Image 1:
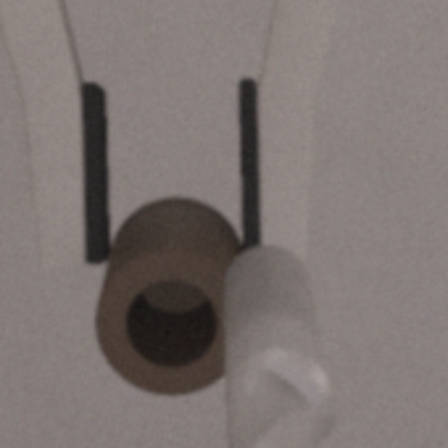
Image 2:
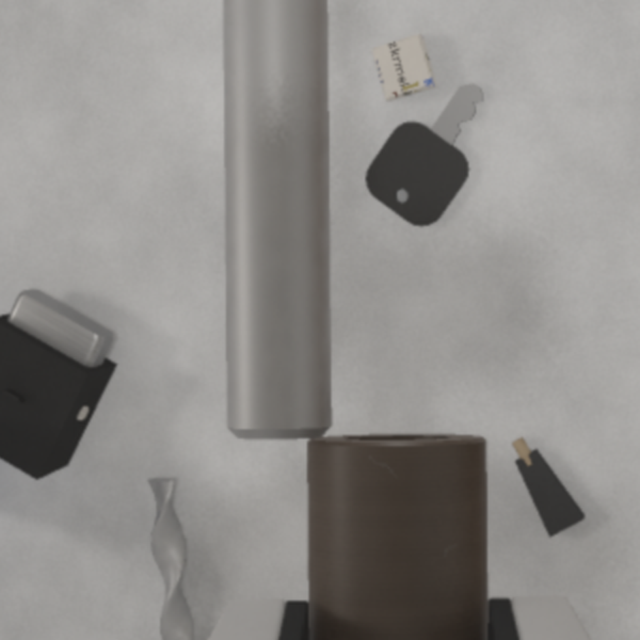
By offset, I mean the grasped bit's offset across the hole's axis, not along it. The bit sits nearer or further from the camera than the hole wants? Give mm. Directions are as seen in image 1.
Nearer, 5.2 mm.
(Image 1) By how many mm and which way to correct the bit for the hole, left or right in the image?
12.3 mm left
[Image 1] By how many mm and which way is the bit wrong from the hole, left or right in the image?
12.3 mm right
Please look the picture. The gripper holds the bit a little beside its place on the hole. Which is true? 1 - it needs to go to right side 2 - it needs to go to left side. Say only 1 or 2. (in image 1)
2
